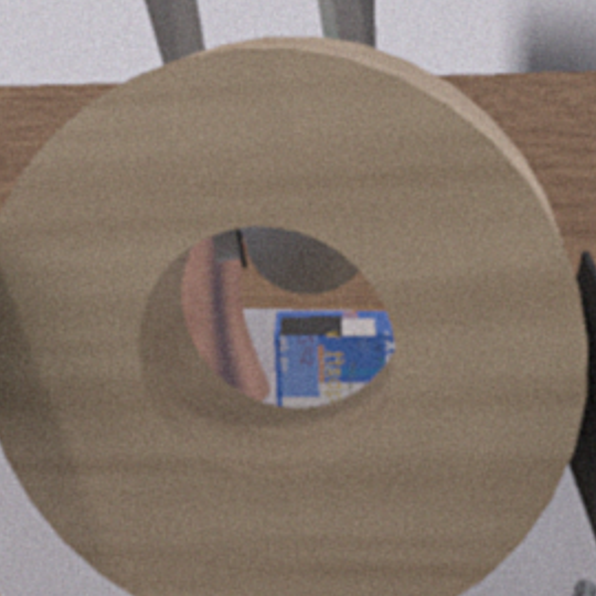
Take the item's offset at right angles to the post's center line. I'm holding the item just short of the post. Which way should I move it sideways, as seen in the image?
Right.
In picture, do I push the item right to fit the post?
Yes
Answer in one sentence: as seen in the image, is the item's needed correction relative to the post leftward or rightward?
Its needed correction is rightward.
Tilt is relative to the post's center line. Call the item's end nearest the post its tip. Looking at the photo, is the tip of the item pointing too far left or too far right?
It's pointing too far right.
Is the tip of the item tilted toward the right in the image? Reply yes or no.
yes
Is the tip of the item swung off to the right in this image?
Yes.
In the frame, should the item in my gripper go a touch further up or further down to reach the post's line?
up
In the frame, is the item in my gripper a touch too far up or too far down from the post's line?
down
